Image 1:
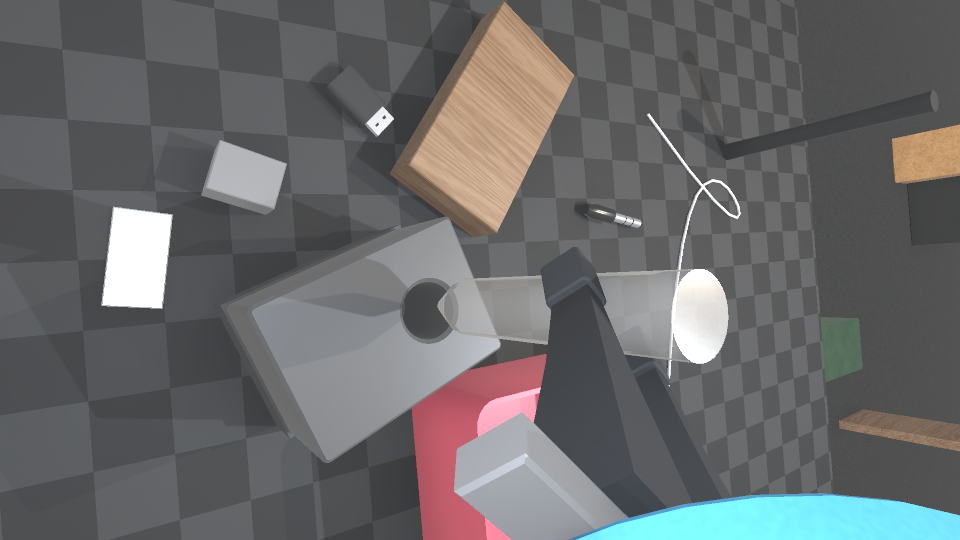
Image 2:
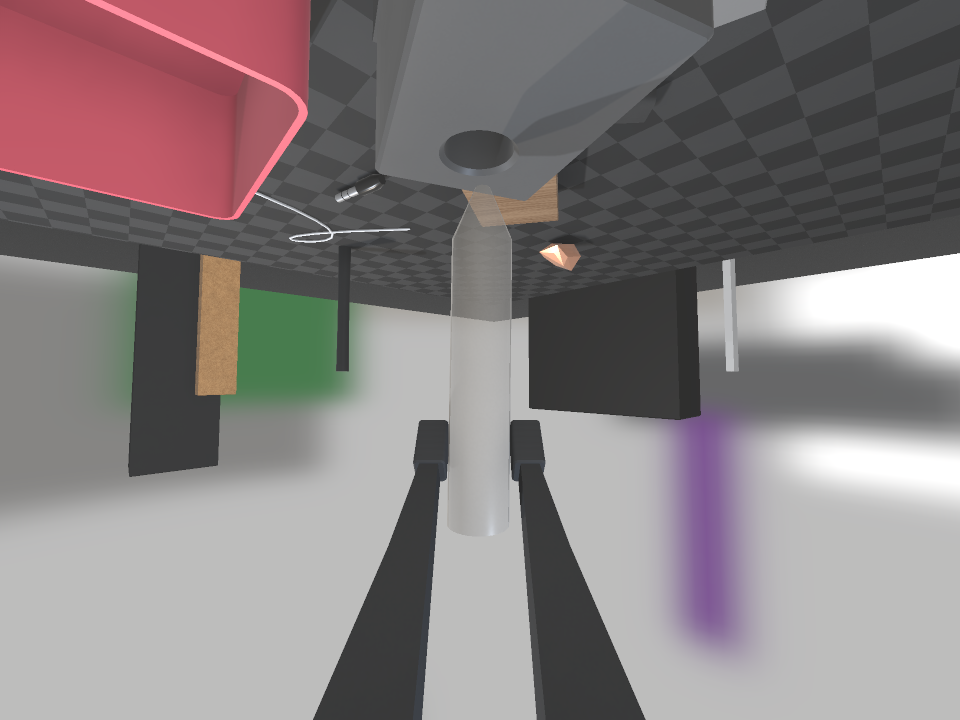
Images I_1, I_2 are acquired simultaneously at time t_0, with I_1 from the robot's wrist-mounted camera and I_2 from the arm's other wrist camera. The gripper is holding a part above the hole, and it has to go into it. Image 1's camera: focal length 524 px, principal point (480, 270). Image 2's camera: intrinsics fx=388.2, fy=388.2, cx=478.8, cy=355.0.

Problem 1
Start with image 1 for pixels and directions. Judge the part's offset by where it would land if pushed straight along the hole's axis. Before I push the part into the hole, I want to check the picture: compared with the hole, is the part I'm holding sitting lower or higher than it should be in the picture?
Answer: higher

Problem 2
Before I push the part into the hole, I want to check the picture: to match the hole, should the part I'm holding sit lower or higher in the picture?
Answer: lower

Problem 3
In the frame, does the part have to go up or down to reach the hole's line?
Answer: It has to go down in the frame.
